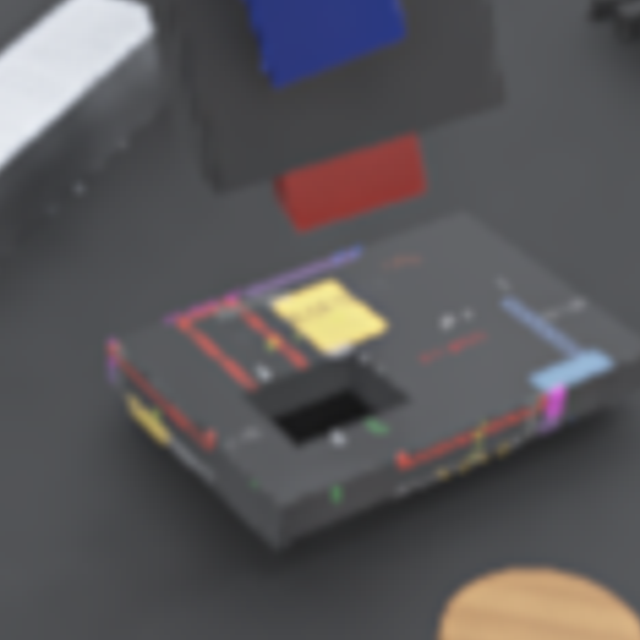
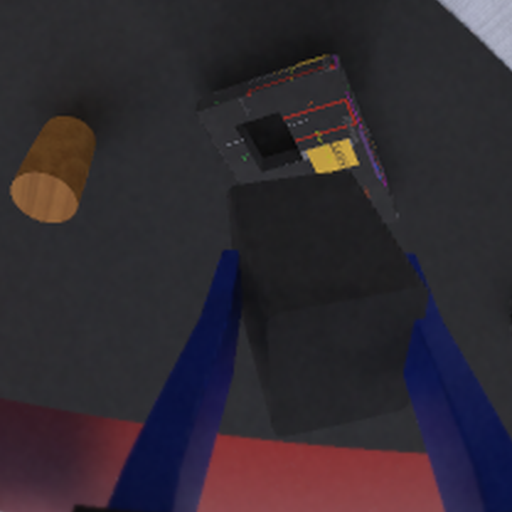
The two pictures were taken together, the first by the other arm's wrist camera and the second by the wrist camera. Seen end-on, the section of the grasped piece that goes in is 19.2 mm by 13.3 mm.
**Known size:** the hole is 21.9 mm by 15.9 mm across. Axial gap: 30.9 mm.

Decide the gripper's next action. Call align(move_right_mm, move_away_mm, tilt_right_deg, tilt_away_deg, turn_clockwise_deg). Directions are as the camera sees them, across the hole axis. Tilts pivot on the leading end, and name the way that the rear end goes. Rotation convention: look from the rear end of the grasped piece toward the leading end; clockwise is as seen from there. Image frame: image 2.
align(-5.3, -2.5, -14, 14, -22)
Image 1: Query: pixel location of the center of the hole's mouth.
[325, 397]
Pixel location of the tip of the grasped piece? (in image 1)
[351, 200]
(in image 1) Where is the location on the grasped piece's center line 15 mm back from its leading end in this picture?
[329, 98]
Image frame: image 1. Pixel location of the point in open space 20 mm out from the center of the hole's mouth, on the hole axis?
[335, 286]
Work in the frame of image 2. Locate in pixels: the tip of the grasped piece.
[282, 217]
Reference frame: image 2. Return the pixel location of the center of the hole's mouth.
[270, 143]
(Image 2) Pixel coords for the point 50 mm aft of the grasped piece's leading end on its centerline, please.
[331, 332]
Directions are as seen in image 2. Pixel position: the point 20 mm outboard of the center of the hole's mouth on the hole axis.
[267, 185]
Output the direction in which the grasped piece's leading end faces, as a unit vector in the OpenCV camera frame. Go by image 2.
[-0.25, -0.59, 0.77]
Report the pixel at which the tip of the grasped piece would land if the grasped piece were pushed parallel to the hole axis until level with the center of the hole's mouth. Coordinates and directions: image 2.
[285, 150]
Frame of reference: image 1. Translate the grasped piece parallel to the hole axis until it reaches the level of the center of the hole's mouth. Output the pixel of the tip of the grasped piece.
[335, 375]
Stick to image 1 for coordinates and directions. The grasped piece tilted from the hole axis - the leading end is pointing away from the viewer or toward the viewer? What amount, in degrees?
toward, 11.1 degrees
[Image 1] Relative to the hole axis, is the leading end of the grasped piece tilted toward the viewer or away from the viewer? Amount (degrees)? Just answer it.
toward, 11.1 degrees
